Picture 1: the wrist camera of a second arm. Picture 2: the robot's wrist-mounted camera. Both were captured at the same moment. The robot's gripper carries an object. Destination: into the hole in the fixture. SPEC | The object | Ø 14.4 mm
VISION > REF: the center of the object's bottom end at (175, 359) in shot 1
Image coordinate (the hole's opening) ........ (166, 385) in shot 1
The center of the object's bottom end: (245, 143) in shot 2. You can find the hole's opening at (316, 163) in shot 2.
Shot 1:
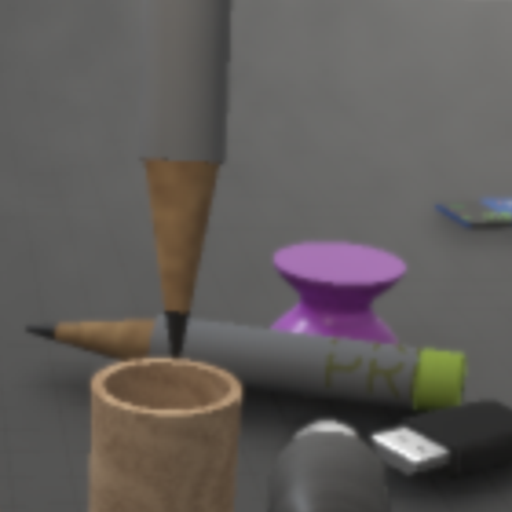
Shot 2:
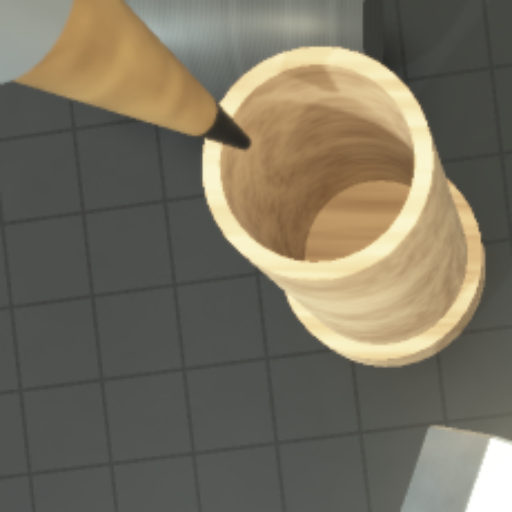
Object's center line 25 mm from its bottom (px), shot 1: (180, 207)
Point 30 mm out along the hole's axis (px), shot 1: (173, 206)
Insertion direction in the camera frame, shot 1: [-0.06, 0.90, 0.42]
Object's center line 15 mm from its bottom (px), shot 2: (151, 83)
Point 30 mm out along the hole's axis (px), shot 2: (221, 22)
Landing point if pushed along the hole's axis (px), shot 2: (250, 149)
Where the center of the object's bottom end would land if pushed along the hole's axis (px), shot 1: (175, 370)
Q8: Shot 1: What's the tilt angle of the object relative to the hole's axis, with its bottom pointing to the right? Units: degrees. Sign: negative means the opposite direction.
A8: 0
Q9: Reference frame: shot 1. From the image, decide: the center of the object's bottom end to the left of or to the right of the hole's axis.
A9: Right
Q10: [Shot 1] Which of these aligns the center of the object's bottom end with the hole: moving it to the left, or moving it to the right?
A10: Left
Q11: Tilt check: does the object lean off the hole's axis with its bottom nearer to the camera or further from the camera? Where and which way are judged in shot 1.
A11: Nearer
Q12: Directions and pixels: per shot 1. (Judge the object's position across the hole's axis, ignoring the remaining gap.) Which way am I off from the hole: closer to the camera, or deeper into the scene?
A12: Deeper into the scene.
